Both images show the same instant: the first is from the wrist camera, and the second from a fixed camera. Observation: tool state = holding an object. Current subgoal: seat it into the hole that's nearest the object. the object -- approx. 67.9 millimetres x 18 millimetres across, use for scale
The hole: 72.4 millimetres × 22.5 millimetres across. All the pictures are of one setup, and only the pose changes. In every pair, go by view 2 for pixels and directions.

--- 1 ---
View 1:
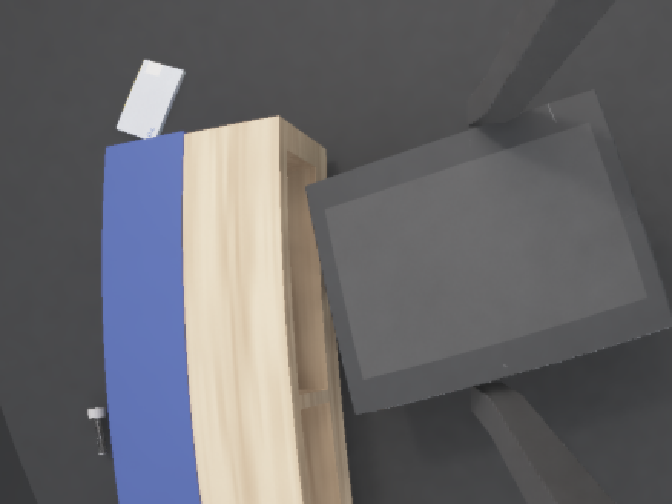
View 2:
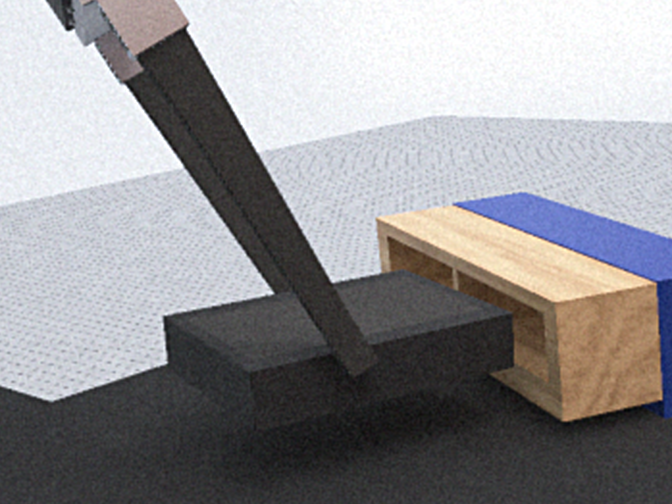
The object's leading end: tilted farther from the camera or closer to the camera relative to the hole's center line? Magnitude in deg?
11 degrees farther
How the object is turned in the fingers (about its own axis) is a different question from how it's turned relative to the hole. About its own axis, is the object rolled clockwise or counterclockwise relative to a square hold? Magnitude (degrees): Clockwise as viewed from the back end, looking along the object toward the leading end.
10 degrees clockwise
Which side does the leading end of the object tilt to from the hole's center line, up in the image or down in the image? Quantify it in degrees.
2 degrees up
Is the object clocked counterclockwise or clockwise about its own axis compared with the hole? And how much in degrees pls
3 degrees clockwise
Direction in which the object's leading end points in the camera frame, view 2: [0.83, -0.18, 0.52]
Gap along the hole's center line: 11.3 mm

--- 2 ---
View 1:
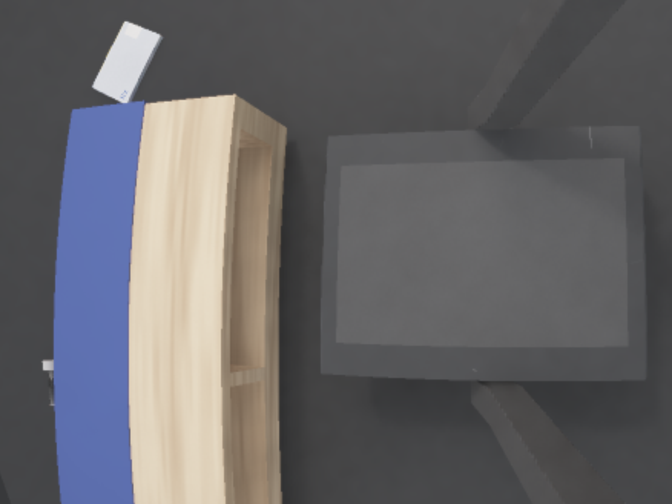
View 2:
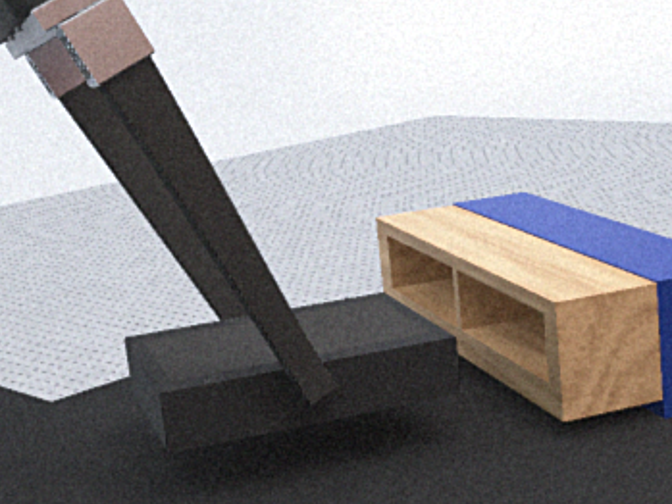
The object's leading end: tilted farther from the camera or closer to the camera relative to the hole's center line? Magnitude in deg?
0 degrees
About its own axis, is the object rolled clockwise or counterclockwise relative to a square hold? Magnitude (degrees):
6 degrees clockwise
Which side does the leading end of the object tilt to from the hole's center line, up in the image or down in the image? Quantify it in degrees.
0 degrees
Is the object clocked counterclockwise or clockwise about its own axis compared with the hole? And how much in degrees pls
0 degrees
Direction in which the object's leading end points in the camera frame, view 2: [0.92, -0.17, 0.35]
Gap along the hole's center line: 27.5 mm

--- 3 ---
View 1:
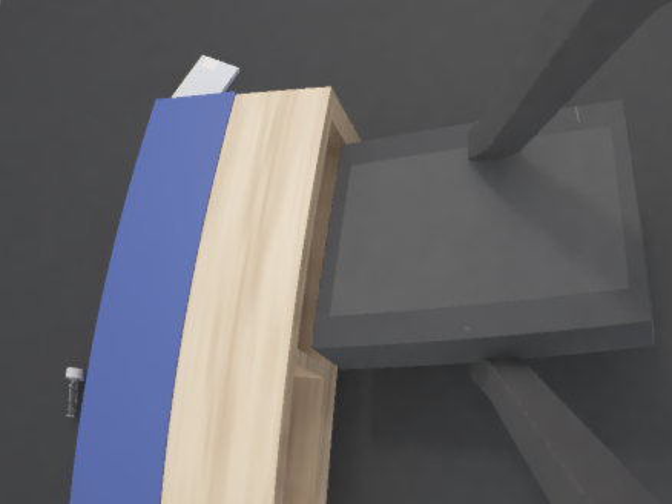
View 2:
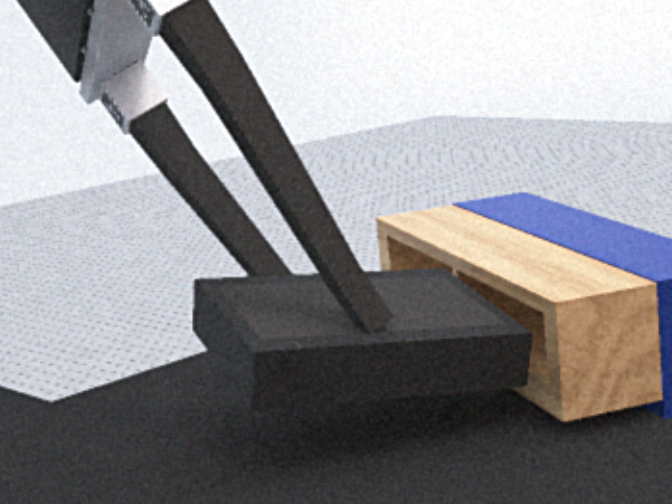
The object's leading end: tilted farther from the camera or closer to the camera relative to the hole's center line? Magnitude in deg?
5 degrees farther
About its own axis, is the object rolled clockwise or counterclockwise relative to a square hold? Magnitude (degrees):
28 degrees clockwise
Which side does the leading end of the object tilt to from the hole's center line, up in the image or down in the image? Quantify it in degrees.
7 degrees down
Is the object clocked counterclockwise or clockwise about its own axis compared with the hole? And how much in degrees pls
7 degrees clockwise
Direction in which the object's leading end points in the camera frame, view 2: [0.90, -0.05, 0.44]
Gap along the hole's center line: 4.2 mm

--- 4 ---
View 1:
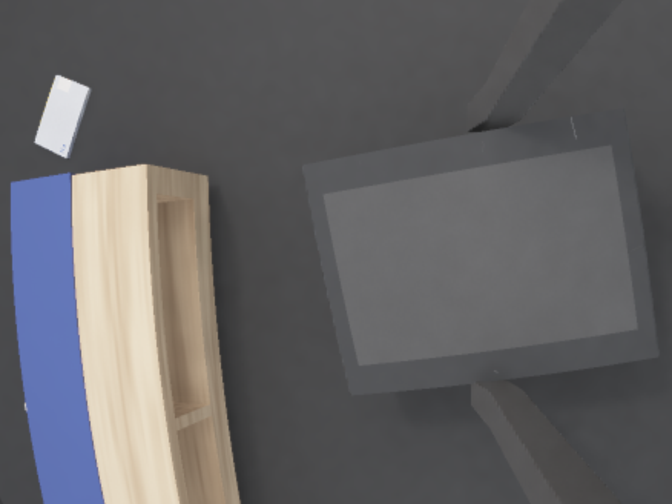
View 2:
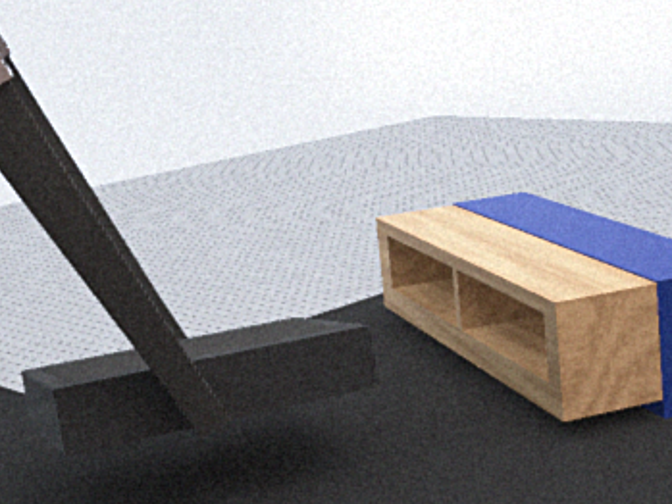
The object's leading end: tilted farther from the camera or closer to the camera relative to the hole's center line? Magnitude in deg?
4 degrees farther
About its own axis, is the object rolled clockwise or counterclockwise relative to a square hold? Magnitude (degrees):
10 degrees counterclockwise
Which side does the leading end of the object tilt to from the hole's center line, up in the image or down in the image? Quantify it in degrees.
1 degree up
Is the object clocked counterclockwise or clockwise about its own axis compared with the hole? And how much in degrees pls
10 degrees counterclockwise
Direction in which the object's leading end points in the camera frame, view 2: [0.89, -0.18, 0.42]
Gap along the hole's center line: 58.2 mm

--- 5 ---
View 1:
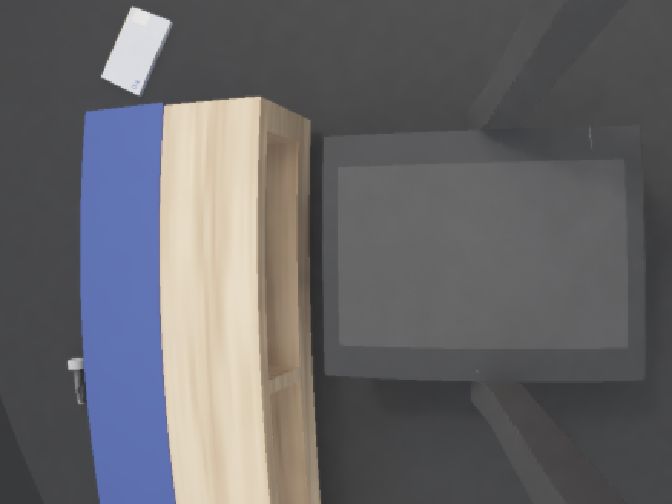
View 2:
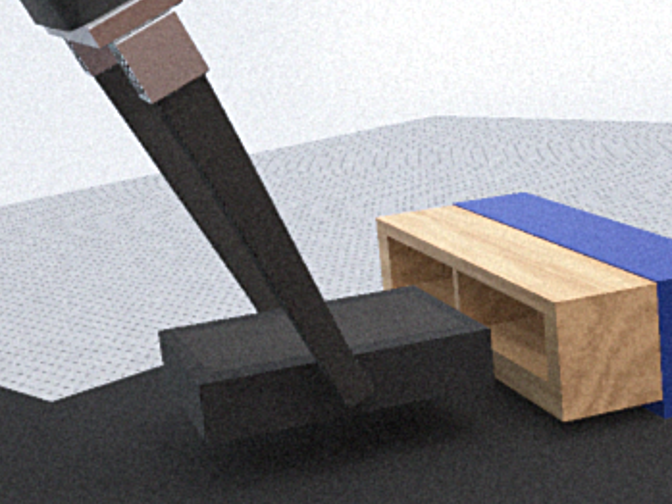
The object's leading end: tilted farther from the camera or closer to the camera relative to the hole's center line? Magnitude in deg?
0 degrees
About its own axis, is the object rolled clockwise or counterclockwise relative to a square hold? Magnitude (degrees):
0 degrees
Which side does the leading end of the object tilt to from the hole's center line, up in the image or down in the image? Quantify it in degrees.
0 degrees
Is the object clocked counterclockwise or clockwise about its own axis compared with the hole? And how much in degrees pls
0 degrees
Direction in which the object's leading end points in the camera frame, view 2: [0.92, -0.17, 0.36]
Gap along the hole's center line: 16.7 mm

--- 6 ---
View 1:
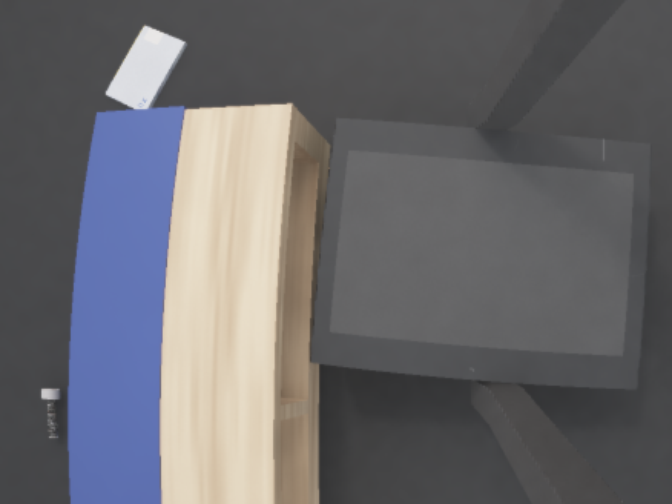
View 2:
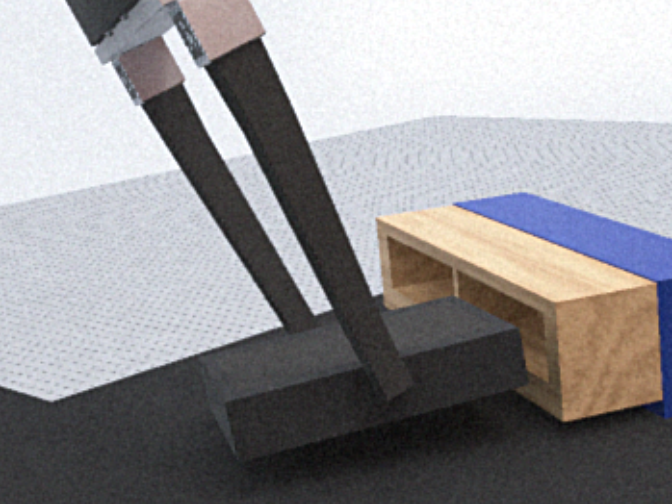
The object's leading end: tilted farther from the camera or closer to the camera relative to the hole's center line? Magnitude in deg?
5 degrees closer
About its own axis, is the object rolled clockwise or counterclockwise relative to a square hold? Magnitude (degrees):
5 degrees clockwise
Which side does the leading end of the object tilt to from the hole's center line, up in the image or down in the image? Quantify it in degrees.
3 degrees up
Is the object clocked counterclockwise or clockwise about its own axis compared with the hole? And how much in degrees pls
4 degrees counterclockwise
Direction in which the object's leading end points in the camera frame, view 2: [0.93, -0.23, 0.27]
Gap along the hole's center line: 7.8 mm
